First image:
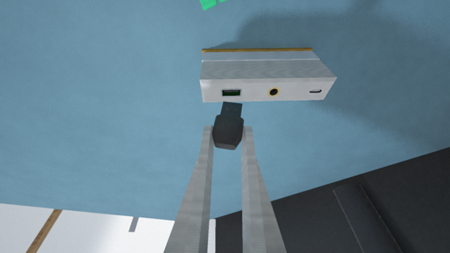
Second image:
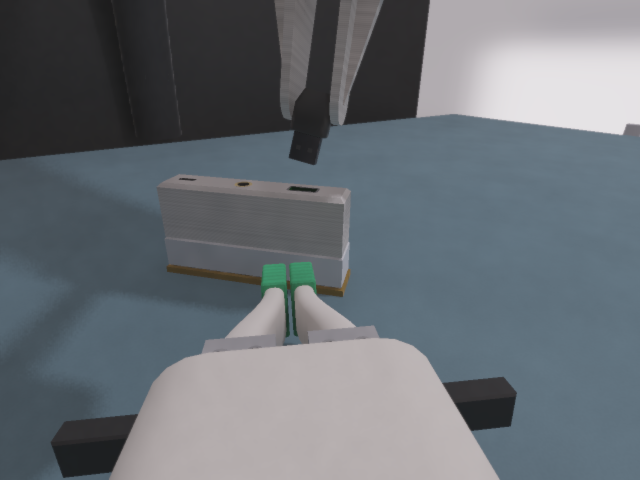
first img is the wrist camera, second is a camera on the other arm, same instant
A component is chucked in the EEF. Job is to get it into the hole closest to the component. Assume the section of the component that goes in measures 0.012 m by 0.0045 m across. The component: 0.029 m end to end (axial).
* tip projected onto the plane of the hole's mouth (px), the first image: [231, 92]
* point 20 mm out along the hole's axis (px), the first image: [233, 112]
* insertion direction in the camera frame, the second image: [-0.01, 0.90, 0.43]
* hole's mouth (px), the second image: [303, 189]
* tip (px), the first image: [232, 104]
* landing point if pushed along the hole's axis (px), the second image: [302, 189]
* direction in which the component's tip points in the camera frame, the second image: [-0.24, 0.91, 0.33]
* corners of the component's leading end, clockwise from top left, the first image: [223, 100], [242, 103], [242, 108], [223, 105]
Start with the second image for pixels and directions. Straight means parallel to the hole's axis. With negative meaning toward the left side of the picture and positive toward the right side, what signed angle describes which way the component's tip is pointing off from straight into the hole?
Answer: -13.2°
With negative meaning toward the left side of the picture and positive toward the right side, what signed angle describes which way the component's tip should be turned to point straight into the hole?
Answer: +13.2°
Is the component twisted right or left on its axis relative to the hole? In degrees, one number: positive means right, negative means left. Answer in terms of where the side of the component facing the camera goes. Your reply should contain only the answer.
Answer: 0.0
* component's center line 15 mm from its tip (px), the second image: [310, 126]
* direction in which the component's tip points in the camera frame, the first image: [0.17, -0.82, 0.55]
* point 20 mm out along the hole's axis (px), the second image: [303, 144]
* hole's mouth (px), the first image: [231, 92]
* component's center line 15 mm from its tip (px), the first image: [229, 124]
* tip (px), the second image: [302, 161]
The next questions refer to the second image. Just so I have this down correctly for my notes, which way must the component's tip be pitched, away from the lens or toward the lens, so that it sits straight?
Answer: Away
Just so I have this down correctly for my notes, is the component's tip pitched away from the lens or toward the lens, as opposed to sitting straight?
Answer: Toward
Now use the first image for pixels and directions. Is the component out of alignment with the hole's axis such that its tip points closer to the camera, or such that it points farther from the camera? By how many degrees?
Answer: 6.8° closer
